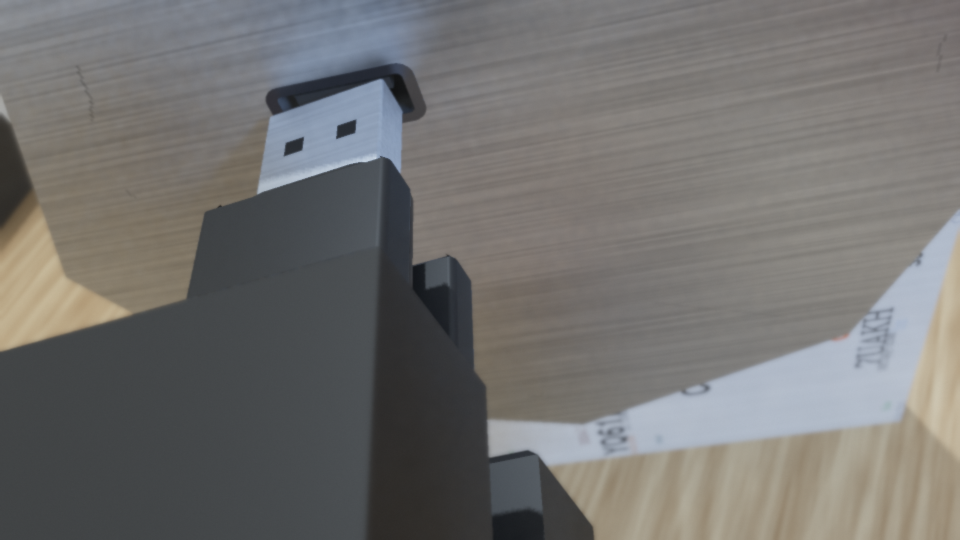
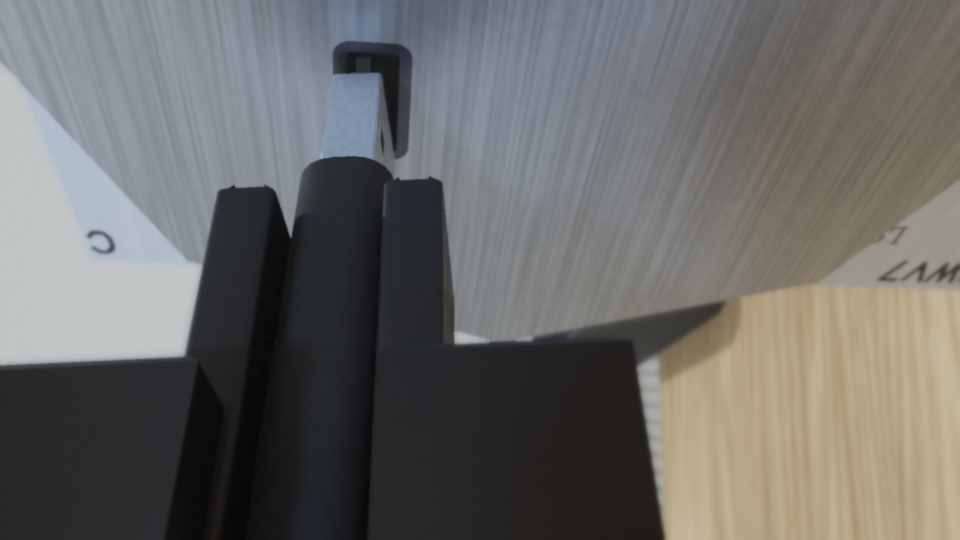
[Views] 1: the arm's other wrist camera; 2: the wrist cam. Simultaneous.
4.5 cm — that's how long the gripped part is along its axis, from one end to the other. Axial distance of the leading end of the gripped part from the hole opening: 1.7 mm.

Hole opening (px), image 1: (346, 104)
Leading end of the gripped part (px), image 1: (336, 113)
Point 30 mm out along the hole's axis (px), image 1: (319, 371)
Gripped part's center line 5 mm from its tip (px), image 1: (332, 149)
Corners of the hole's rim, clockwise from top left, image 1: (275, 98), (400, 71), (416, 111), (296, 135)
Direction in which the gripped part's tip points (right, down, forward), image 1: [-0.04, -0.78, 0.63]
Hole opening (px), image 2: (372, 104)
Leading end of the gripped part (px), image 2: (365, 121)
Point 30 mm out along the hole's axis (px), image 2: (355, 372)
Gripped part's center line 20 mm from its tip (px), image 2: (349, 286)
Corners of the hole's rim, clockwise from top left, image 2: (344, 50), (400, 54), (396, 151), (347, 149)
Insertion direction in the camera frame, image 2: [-0.03, -0.79, 0.61]
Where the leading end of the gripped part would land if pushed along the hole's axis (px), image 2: (366, 109)
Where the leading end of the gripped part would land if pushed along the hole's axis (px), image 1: (337, 101)
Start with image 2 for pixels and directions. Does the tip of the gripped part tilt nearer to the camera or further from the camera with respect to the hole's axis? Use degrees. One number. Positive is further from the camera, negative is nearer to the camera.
1
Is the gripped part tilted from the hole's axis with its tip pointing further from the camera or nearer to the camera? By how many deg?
1° further
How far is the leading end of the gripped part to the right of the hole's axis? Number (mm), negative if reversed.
-0.5
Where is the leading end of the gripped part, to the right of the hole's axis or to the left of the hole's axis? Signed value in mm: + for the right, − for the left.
-0.5
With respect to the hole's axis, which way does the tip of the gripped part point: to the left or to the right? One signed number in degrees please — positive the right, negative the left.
1
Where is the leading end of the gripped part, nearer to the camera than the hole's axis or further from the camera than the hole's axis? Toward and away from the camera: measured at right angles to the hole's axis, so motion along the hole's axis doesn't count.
Further
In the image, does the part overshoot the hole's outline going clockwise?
No.
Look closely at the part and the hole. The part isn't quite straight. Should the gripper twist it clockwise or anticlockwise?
clockwise
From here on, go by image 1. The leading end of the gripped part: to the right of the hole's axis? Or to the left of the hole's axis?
Left
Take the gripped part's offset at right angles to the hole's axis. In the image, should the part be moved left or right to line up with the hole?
Right
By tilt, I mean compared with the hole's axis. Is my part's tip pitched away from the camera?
Yes.
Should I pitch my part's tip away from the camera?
No.
